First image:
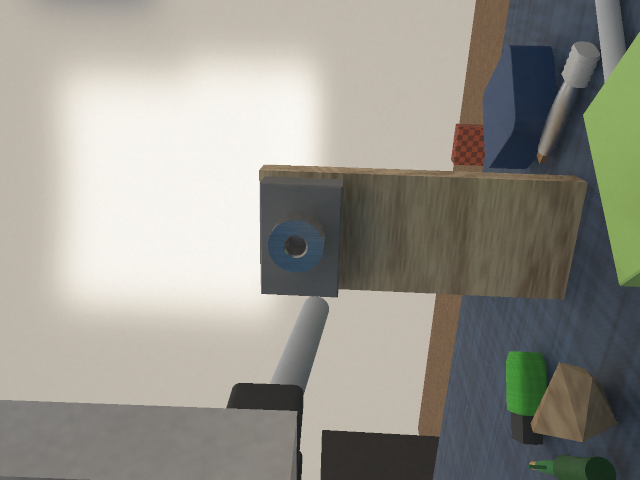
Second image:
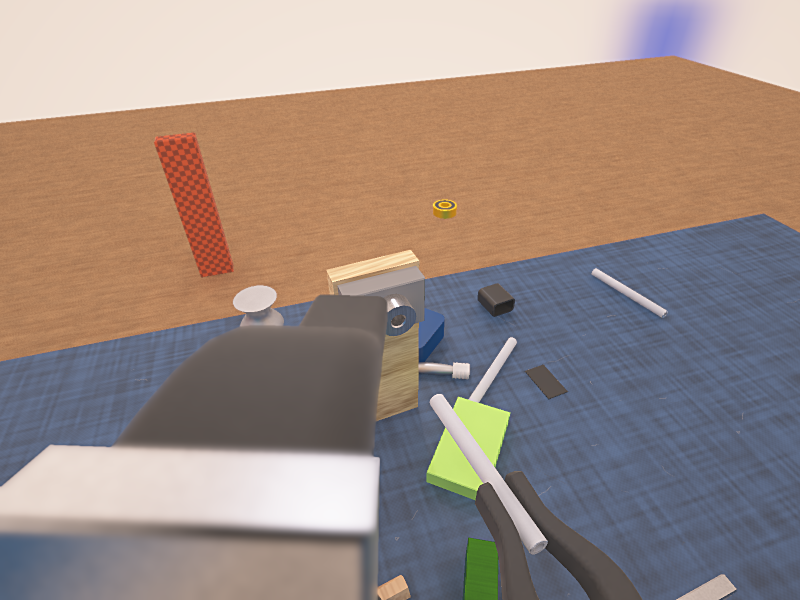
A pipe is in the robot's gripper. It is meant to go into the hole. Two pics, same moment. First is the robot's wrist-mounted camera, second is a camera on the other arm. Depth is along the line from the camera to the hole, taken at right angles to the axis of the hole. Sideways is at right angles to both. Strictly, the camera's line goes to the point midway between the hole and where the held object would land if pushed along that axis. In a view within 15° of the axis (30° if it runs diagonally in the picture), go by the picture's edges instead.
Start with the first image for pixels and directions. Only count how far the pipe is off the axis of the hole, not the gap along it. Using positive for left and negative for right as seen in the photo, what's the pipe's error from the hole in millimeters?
-11.3 mm
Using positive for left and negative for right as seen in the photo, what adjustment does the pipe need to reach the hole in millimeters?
+11.3 mm
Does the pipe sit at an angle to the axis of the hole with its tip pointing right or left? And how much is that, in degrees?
Right, 6°
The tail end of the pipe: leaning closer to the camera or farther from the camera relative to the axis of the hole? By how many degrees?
0°
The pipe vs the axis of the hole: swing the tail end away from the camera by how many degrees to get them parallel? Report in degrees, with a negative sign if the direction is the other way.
0
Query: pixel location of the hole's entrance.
(295, 246)
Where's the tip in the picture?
(315, 308)
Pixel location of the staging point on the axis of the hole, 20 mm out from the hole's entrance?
(290, 265)
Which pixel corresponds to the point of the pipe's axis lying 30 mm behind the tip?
(297, 359)
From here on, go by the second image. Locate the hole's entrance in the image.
(398, 321)
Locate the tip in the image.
(436, 400)
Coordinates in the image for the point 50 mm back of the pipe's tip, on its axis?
(488, 474)
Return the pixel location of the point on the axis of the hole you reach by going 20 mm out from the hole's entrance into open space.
(412, 343)
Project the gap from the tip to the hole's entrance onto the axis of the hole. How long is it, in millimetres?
53.4 mm
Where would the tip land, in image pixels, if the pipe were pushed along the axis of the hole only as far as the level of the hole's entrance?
(398, 335)
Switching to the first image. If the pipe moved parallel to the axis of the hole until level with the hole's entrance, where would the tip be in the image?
(323, 248)
